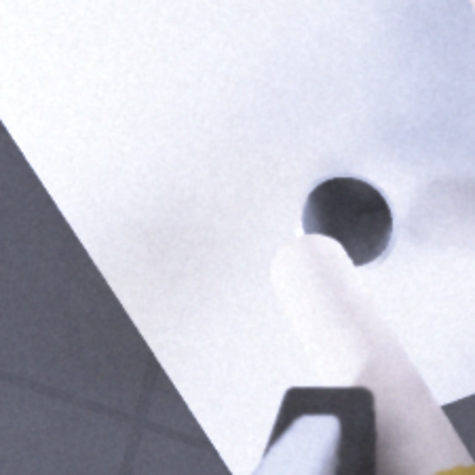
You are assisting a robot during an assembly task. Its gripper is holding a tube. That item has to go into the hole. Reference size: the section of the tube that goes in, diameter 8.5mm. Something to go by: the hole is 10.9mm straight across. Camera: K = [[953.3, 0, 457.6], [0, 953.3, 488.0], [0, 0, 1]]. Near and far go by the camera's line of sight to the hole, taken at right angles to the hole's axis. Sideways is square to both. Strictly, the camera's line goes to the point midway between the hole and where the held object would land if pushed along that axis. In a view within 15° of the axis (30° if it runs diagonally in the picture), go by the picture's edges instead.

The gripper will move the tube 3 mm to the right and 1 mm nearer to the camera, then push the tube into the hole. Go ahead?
No. Swing the tube's back end 29.8° to the left and 5.7° nearer to the camera, pivoting on its tip. Then make that move, and guide it straight in.
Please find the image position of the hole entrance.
(346, 225)
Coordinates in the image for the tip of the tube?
(306, 264)
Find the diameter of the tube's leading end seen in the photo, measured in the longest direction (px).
71 px
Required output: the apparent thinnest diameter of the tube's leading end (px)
57 px
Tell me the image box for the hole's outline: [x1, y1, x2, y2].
[300, 178, 392, 269]
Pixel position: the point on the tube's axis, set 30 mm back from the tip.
(416, 458)
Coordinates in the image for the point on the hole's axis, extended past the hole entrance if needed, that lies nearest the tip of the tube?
(333, 264)
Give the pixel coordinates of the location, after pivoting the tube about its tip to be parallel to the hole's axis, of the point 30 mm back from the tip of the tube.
(254, 396)
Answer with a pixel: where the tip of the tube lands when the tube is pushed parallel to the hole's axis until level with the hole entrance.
(322, 225)
